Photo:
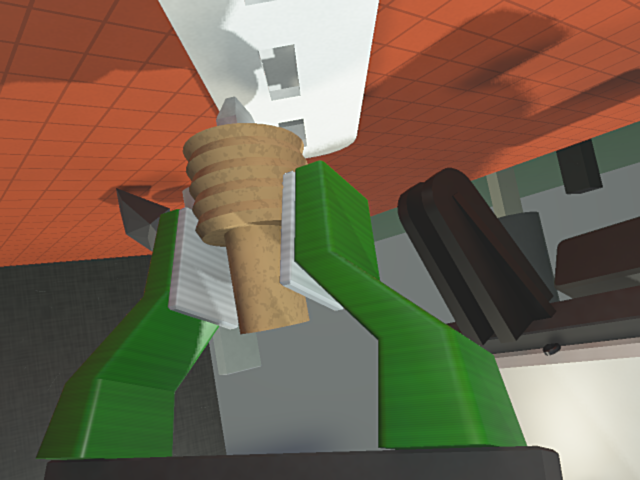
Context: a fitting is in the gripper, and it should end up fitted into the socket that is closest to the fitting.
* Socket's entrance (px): [281, 75]
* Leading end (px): [238, 106]
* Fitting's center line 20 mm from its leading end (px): [255, 203]
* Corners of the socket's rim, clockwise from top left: [257, 50], [294, 44], [300, 95], [271, 101]
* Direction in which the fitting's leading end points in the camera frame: [-0.18, -0.98, 0.11]
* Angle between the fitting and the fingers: 20 deg
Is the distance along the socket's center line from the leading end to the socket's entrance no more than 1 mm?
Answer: No
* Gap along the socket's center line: 5.2 mm
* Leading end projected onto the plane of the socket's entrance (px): [234, 82]
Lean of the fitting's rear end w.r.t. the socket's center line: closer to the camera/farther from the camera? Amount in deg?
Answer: 0 deg
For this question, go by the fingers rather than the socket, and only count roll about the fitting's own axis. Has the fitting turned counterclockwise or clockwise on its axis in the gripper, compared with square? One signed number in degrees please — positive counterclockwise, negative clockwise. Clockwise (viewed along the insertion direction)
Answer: -21
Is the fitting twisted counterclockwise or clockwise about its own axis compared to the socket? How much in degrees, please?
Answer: 9 deg counterclockwise
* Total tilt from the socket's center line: 0 deg
